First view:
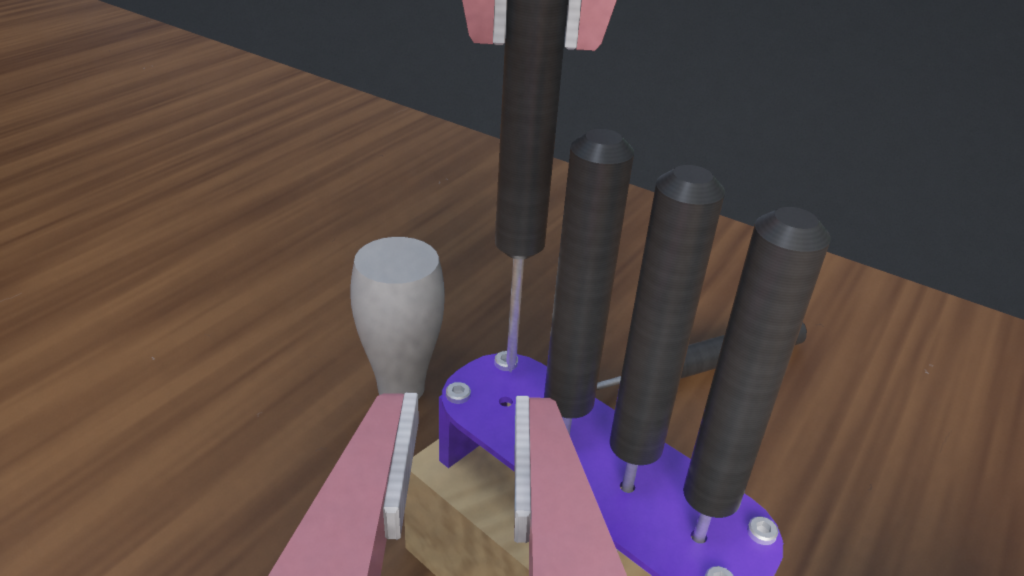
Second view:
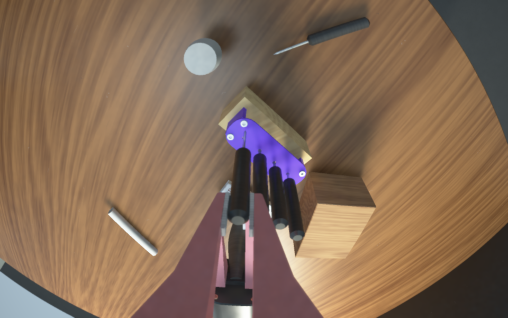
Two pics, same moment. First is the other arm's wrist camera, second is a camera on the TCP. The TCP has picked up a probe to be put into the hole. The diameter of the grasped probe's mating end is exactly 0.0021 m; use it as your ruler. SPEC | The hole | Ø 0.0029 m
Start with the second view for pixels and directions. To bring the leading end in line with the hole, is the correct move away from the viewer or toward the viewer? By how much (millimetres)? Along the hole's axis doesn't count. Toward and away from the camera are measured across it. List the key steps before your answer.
The second view: leading end at x=245, y=130, hole at x=244, y=138
The first view: leading end at x=510, y=372, hole at x=505, y=401
Let g be the gap along the axis, d the offset away from the second view's camera, and s the offset to the right in the second view
s ≈ 0.3 mm
In the second view it looks -5.3 mm out along the axis: 0.47 g + 0.88 d = -5.3
In the first view it looks 6.1 mm out along the axis: 0.72 g - 0.69 d - 0.03 s = 6.1
Solving: g = 1.8 mm, d = -7.0 mm
Final answer: Away, 7.0 mm

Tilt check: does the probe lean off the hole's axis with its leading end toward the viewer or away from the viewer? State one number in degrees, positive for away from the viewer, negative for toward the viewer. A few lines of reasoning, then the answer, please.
Leading end at x=245, y=130
50 mm back along its center line: x=241, y=172
If it were straight, that would be at x=241, y=173
The difference has a component of 0.9 px toward the viewer
At about 1.55 px/mm, that's 0.9 / 1.55 = 0.6 mm
Its tail end leans asin(0.6 / 50) = 1° that way, so its leading end points away from the viewer
Final answer: 1
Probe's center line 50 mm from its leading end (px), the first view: x=526, y=152
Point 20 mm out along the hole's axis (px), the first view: x=511, y=324
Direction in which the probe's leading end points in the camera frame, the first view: [-0.06, 0.81, 0.58]
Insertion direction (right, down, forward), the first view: [-0.05, 0.81, 0.59]
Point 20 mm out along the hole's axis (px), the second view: x=242, y=152
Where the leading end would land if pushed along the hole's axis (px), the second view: x=245, y=129
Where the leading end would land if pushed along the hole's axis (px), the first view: x=510, y=378

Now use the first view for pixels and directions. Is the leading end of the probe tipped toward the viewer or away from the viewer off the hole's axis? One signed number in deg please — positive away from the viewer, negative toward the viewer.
-1

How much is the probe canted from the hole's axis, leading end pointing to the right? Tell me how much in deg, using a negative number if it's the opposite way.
0
